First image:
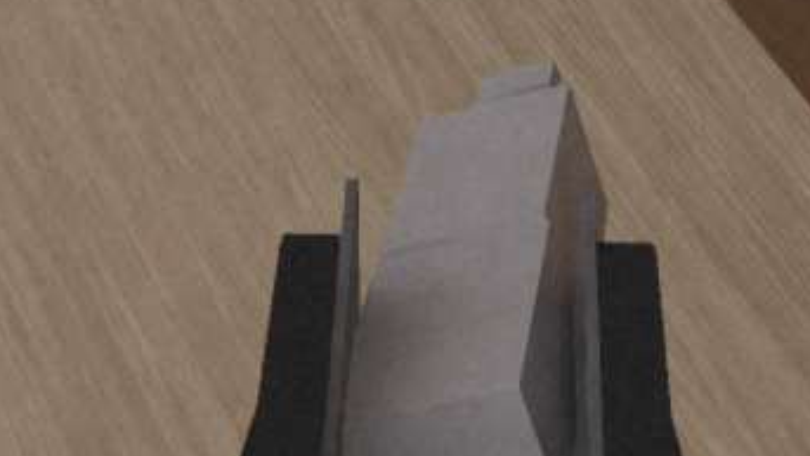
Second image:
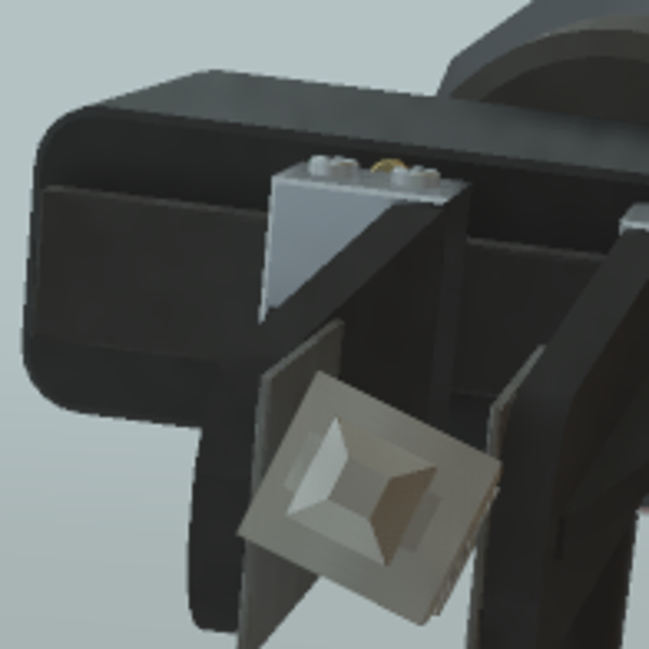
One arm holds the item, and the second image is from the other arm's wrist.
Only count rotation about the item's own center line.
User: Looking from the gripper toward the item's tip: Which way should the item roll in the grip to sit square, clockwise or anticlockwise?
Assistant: clockwise
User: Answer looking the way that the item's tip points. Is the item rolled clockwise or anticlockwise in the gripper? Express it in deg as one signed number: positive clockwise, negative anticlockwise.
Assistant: -19
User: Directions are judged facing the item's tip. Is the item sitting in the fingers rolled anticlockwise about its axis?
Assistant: no
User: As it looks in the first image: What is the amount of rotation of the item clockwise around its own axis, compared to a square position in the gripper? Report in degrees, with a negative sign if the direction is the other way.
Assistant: -19
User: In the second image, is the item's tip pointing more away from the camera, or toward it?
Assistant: toward
